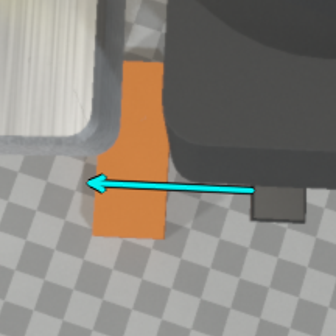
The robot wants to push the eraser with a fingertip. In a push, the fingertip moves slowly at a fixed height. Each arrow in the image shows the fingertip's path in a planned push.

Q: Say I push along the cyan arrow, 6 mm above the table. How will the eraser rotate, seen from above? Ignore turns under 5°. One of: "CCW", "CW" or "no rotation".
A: CW

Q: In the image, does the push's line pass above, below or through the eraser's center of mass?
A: Below it

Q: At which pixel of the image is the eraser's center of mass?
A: (134, 149)

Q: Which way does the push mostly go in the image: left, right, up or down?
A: left

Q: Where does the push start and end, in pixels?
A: From (251, 190) to (90, 183)
